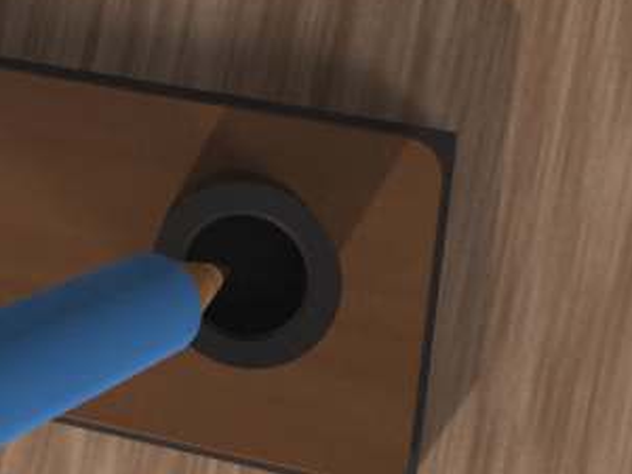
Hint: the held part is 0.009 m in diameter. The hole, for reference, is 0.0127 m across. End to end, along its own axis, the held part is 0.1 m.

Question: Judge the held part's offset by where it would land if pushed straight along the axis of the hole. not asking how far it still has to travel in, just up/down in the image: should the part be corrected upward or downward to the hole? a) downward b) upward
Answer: a

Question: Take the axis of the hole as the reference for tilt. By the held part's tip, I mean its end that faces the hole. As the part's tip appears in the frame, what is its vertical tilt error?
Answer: Tip tilted up

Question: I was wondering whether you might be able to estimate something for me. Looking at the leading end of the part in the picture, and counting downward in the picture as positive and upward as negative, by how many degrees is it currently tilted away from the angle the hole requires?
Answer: -5°

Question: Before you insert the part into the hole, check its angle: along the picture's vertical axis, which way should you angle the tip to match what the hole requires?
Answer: Down

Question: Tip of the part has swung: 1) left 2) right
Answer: 2

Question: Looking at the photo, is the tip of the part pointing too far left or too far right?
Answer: It's pointing too far right.

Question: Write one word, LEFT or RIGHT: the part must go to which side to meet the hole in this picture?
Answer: RIGHT
